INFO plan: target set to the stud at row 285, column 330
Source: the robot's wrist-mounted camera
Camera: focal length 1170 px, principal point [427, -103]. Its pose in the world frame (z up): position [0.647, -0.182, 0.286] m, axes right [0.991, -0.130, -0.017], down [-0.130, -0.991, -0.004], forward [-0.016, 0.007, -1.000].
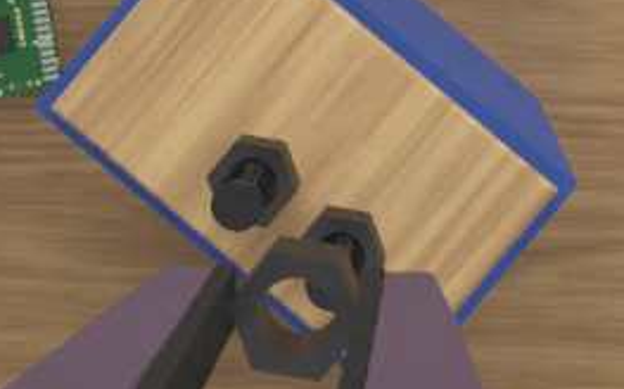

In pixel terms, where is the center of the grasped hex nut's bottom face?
[303, 295]
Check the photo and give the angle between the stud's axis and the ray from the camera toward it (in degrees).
19°
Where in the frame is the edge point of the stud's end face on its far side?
[322, 310]
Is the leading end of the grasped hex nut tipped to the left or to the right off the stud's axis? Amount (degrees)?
0°
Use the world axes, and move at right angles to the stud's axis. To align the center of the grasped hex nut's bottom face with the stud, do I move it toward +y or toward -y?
-y
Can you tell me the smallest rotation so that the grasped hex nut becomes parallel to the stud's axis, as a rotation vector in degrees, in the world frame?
[0, 0, 0]
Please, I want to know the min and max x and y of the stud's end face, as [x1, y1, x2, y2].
[304, 260, 356, 311]
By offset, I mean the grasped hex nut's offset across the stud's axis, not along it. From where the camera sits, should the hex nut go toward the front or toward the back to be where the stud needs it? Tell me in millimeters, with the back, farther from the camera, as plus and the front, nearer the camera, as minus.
+12 mm
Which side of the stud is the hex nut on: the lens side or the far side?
the lens side
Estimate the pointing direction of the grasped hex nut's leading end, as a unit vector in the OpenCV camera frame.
[0.02, 0.00, 1.00]
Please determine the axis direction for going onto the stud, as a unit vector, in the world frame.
[0.00, 0.00, -1.00]
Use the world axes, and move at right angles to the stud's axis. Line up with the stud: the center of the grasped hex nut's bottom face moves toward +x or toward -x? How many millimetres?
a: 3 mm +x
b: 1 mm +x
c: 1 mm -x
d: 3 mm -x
d
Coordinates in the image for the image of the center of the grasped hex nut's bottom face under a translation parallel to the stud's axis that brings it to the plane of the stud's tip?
[338, 200]
